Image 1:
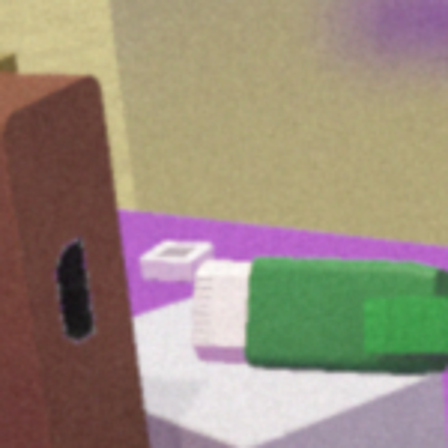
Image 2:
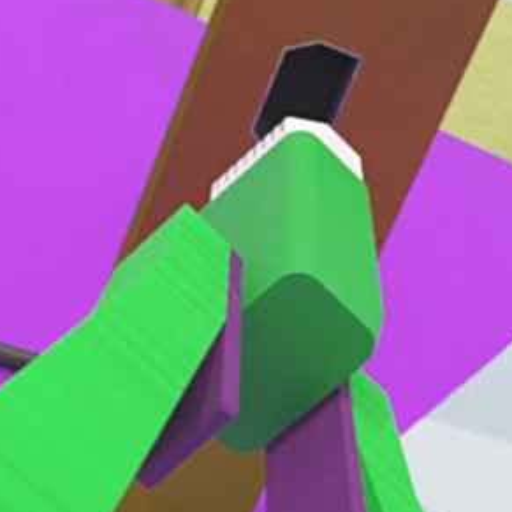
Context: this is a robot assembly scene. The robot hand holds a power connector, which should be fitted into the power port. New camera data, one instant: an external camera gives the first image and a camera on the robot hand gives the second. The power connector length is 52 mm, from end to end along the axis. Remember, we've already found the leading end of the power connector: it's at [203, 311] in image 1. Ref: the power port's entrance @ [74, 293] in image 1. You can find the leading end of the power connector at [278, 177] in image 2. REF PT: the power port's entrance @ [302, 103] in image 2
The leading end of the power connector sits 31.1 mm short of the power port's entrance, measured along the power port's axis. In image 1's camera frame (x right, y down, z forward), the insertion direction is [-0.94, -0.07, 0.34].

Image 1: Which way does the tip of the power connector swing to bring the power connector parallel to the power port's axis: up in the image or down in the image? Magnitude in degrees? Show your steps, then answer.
Tip at [203, 311]
30 mm back along its center line: [339, 316]
If it were straight, that would be at [335, 320]
The difference has a component of 3.7 px up in the image
At about 4.91 px/mm, that's 3.7 / 4.91 = 0.8 mm
Its rear end leans asin(0.8 / 30) = 2° that way, so its tip points down in the image
So: Up, 2°

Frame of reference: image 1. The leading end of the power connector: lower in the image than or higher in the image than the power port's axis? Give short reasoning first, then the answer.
Tip at [203, 311], power port at [74, 293]
Gap along the axis ≈ 31.1 mm
Pushed straight in, it lands at [73, 303]
Its miss has a component of 9.5 px down in the image
Scale that way ≈ 4.72 px/mm
Offset = 9.5 / 4.72 = 2.0 mm
So: Lower

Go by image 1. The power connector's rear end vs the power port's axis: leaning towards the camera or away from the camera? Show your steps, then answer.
Tip at [203, 311]
30 mm back along its center line: [339, 316]
If it were straight, that would be at [335, 320]
The difference has a component of 4.1 px away from the camera
At about 2.08 px/mm, that's 4.1 / 2.08 = 2.0 mm
Its rear end leans asin(2.0 / 30) = 4° that way, so its tip points towards the camera
So: Away

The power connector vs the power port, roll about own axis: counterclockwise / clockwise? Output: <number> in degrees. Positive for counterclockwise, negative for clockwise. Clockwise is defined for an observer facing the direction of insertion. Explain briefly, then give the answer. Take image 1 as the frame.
Across its tip, its midline runs from [200, 361] to [207, 261]
Matched to the power port, that would run from [209, 358] to [198, 264]
So it's rolled about 25° clockwise
So: -25

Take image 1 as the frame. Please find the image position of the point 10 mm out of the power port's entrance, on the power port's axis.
[115, 296]

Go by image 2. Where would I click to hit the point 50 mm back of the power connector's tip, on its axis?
[270, 354]

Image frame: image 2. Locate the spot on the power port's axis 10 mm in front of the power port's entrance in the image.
[298, 122]

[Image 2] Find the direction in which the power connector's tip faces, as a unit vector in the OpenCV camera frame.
[0.02, -0.35, 0.94]

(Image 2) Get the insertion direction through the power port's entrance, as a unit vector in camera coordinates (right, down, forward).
[0.09, -0.33, 0.94]

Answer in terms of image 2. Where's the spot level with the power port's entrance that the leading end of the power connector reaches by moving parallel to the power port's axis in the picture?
[293, 111]

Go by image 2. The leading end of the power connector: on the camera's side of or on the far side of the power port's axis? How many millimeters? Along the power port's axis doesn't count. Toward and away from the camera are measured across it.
Far side, 1.7 mm

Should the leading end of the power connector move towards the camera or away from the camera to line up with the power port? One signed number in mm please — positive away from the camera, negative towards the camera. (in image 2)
-1.7

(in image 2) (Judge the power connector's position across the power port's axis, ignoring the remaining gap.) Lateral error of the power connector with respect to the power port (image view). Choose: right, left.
Left
